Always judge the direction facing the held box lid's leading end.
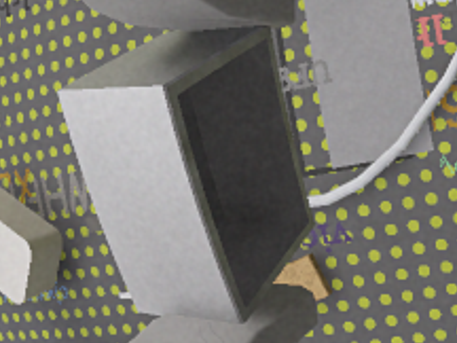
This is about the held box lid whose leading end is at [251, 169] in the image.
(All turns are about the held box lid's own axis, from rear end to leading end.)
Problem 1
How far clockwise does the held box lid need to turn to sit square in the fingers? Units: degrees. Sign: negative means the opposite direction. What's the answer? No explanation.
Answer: 19
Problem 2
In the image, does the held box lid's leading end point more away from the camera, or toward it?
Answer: toward
